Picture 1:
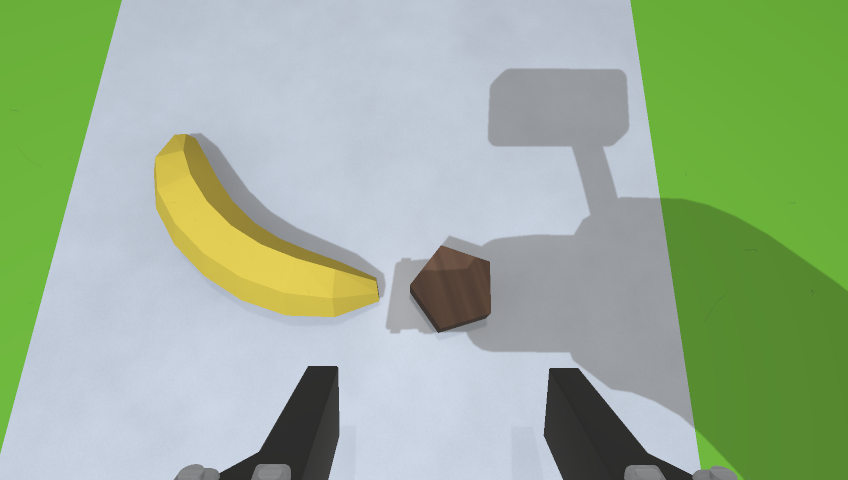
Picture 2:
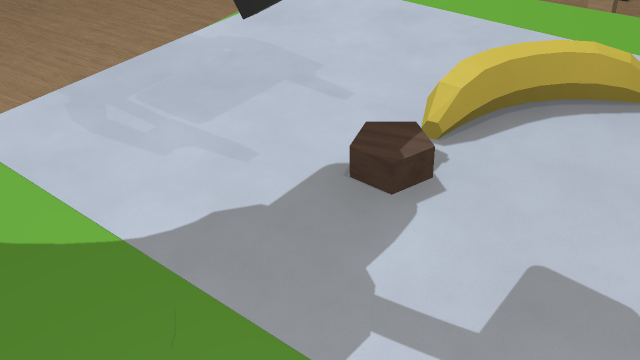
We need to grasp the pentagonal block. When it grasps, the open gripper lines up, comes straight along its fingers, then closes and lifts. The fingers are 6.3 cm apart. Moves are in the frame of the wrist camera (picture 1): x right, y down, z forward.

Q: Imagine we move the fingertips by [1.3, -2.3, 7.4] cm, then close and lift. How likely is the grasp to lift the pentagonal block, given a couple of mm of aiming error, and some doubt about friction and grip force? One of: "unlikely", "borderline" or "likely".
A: borderline

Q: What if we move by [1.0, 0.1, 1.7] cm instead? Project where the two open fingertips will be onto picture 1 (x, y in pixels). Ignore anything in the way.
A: [377, 387] and [562, 388]

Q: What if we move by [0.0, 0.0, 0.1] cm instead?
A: [339, 400] and [545, 402]

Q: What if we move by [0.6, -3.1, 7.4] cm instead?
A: [382, 278] and [518, 280]

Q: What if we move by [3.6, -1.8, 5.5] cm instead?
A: [447, 314] and [596, 316]

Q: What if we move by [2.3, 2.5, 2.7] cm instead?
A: [416, 445] and [590, 445]

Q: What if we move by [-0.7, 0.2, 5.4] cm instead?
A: [345, 361] and [496, 362]

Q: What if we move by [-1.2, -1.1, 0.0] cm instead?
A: [299, 366] and [507, 368]
